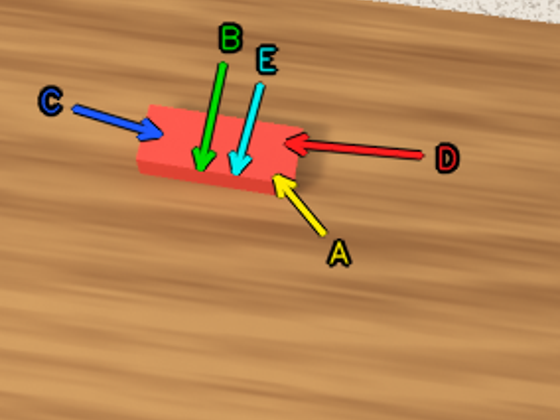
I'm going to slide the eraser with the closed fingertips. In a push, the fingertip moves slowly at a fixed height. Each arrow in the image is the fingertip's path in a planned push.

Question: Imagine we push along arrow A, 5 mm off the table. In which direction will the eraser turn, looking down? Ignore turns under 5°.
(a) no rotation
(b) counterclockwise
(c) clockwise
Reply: b
